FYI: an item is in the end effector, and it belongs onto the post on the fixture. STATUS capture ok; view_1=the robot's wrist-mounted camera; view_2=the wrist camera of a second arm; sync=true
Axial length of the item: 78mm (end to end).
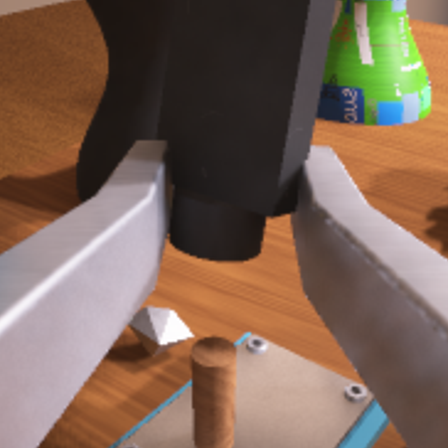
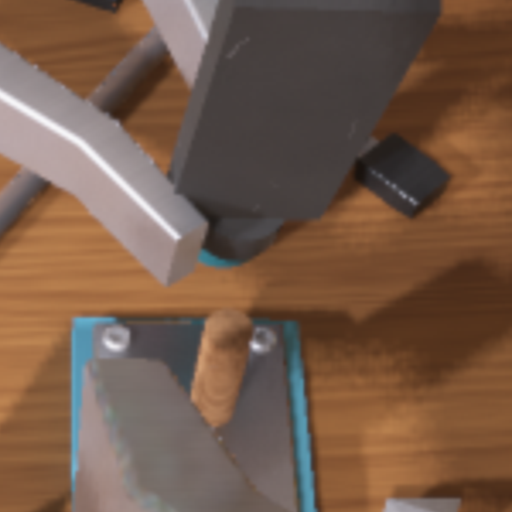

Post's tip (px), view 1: (213, 351)
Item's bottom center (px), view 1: (214, 245)
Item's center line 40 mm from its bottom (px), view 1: (247, 32)
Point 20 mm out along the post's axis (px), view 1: (214, 279)
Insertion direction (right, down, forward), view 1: [-0.05, 0.89, 0.45]
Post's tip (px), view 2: (229, 329)
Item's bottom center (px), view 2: (233, 218)
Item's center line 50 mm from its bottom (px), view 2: (291, 86)
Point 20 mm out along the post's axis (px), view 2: (242, 273)
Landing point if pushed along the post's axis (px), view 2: (213, 313)
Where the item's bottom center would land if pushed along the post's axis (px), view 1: (213, 367)

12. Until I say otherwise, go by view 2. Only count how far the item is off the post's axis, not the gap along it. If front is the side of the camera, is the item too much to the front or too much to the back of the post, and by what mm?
Too much to the back, 3.3 mm.

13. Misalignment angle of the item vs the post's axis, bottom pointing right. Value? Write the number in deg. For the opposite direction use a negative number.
-5

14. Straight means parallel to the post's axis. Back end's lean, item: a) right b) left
a

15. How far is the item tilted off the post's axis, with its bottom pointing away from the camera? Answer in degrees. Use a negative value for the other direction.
14

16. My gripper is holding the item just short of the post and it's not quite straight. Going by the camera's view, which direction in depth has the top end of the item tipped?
Toward the camera
